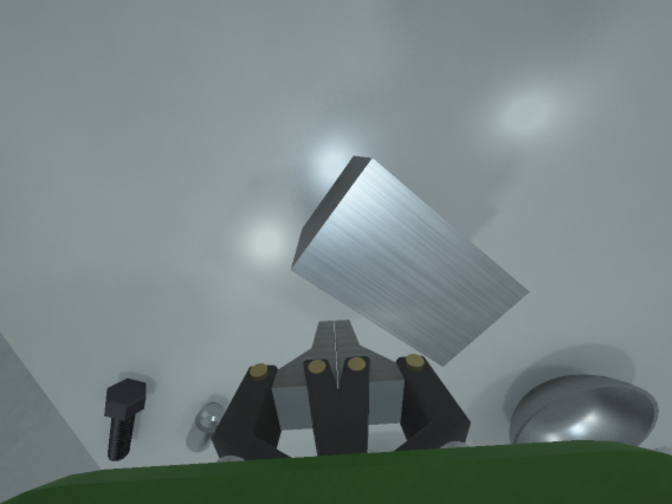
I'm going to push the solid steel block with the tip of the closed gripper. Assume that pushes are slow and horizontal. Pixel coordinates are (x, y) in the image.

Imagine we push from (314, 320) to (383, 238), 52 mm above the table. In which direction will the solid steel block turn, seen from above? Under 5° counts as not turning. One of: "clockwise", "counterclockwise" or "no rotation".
clockwise
